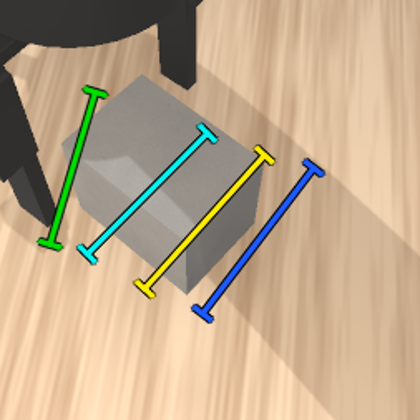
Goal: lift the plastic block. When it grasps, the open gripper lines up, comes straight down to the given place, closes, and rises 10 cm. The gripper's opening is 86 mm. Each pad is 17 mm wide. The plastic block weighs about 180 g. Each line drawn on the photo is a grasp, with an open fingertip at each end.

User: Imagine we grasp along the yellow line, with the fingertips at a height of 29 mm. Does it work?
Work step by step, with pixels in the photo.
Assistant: Open fingertips: (144, 288) and (264, 155)
Way in: clear.
The fingers overlap it by 28 mm from their tips.
Width at the pads: 50 mm
Once gripped, the pads press on it head-on.
Weight: about 180 g
Center of mass: (164, 186), 26 mm horizontally from the middle of where it's gripped
The pads can hold that.
Answer: Yes
